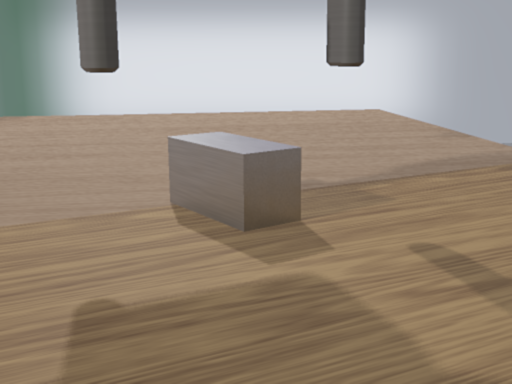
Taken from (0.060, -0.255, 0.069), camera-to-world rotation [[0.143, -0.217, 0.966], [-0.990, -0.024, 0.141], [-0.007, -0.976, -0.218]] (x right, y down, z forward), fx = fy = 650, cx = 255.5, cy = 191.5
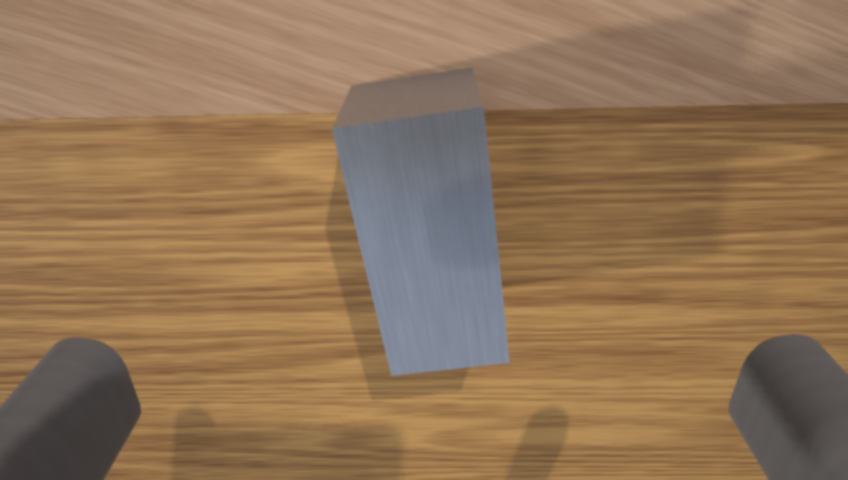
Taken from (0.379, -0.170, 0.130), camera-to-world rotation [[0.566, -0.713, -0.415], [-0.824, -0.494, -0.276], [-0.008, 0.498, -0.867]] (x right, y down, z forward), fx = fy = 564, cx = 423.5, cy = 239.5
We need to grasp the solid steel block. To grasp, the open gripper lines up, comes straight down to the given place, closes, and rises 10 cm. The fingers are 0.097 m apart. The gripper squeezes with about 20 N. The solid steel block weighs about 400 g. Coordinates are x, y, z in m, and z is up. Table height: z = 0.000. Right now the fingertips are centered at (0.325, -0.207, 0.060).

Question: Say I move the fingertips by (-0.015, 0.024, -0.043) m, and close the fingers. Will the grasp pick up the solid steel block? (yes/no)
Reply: yes
